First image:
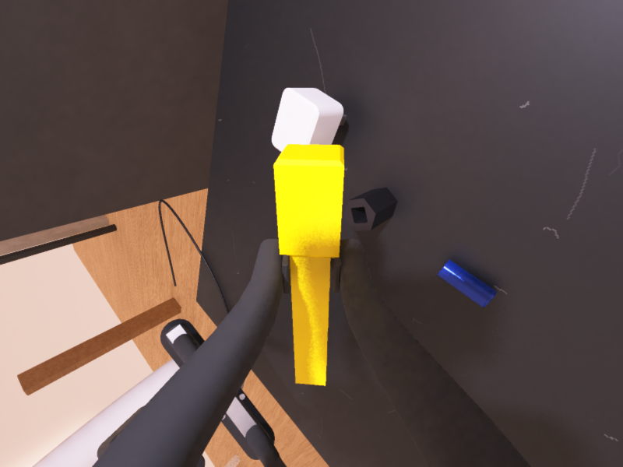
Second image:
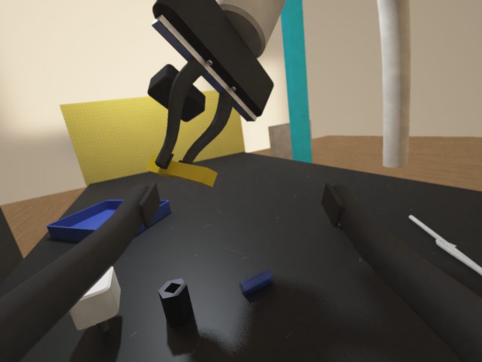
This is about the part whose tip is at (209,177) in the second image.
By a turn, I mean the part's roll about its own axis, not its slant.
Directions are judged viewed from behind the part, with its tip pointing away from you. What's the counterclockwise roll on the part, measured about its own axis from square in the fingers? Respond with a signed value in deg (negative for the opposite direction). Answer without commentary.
-5
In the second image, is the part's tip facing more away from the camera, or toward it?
toward
